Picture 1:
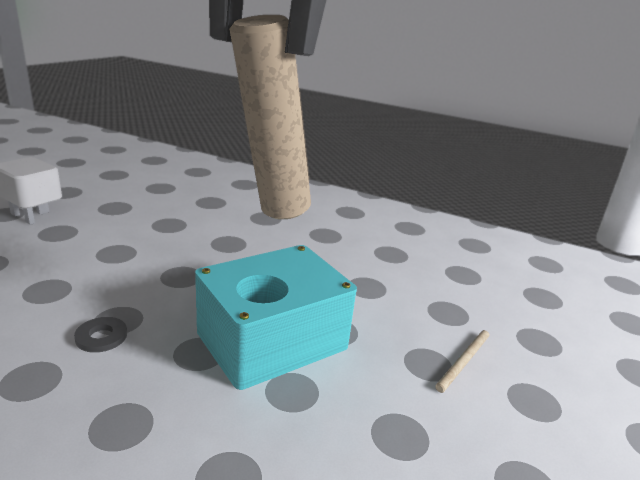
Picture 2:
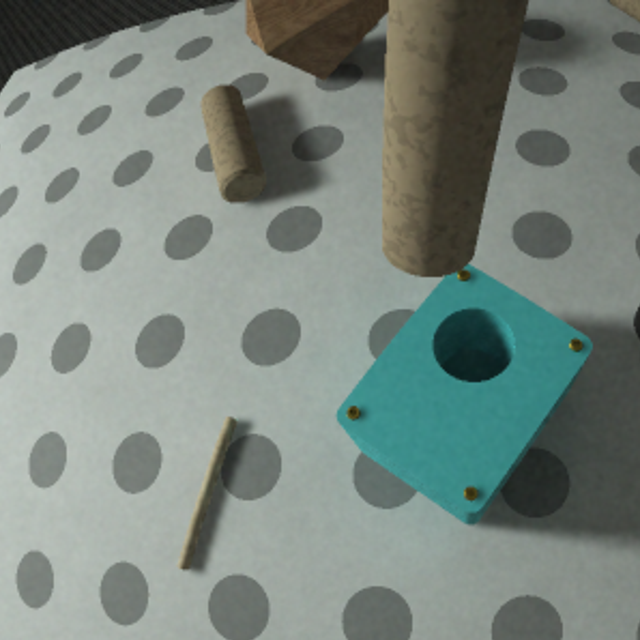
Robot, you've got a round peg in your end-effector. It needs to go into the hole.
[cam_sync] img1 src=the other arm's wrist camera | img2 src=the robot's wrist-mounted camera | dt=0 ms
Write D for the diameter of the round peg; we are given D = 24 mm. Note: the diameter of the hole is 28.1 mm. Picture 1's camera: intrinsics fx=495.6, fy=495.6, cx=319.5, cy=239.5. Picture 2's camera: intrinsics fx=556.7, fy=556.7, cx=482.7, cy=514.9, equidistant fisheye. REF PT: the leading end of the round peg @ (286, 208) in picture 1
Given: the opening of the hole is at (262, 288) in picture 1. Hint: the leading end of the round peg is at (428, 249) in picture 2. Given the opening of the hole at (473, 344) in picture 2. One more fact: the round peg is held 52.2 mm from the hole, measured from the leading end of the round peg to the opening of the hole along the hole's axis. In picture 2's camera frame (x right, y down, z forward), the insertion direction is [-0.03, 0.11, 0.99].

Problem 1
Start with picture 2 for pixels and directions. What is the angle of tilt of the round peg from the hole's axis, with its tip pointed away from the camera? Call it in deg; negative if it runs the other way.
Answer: -11
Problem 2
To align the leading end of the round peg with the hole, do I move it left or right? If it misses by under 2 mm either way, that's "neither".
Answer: Right
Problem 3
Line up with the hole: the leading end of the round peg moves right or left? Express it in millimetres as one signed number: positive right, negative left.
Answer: 12.4
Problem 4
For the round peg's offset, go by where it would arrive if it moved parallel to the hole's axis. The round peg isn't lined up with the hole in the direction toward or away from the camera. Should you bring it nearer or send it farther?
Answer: Nearer
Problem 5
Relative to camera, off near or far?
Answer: Far
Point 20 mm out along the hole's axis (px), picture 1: (264, 256)
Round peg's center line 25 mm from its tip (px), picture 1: (279, 160)
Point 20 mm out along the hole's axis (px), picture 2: (475, 318)
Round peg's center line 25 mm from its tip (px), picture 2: (436, 174)
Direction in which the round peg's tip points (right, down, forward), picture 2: [-0.14, 0.30, 0.94]
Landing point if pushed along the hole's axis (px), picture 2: (436, 332)
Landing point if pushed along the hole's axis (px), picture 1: (280, 298)
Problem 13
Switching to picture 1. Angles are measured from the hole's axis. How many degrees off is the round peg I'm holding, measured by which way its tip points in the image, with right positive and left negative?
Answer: 10°
